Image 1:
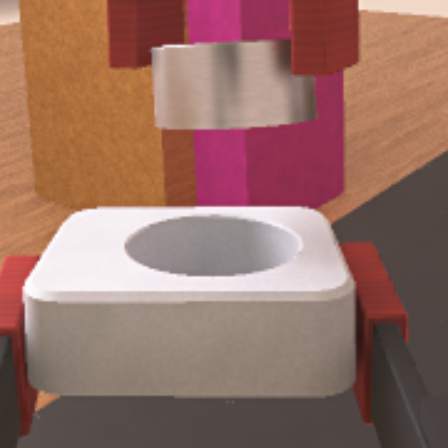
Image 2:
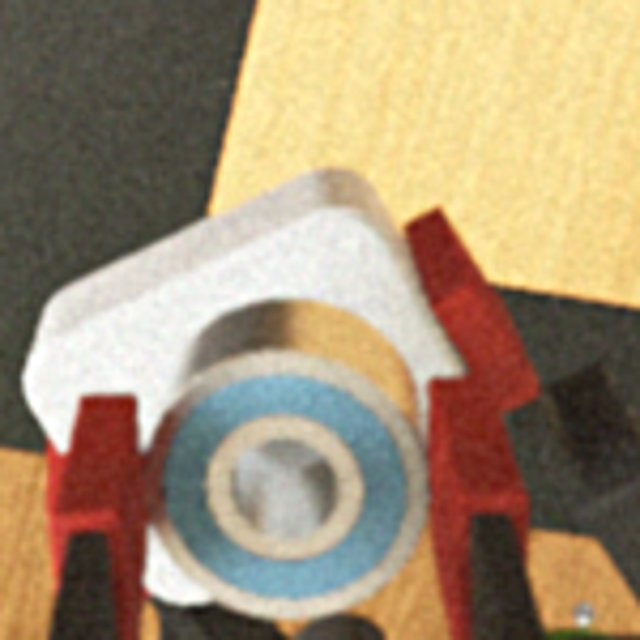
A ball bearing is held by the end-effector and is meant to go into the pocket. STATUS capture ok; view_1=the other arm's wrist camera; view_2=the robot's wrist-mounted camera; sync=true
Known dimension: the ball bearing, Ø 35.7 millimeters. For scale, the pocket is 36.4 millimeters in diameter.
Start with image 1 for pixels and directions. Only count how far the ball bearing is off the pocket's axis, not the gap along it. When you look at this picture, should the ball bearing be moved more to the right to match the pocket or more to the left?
left
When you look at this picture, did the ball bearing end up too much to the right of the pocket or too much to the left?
right
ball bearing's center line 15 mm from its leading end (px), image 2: x=285, y=479
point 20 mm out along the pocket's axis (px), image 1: x=210, y=148
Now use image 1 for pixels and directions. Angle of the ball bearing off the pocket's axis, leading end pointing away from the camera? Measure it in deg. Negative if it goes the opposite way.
-6
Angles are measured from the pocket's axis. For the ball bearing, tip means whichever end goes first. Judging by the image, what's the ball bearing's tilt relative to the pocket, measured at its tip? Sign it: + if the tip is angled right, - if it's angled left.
2°
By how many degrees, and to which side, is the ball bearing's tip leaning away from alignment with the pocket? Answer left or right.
2 degrees, right
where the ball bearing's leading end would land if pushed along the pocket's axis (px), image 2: x=286, y=334
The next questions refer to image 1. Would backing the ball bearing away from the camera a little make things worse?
Yes
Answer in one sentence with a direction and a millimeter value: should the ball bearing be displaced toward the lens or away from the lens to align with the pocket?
It should be displaced 10.6 mm toward the lens.
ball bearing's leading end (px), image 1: x=235, y=120
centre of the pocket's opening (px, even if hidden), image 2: x=286, y=403
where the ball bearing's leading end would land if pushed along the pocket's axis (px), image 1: x=238, y=225
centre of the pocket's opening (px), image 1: x=213, y=242
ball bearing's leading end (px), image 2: x=291, y=420
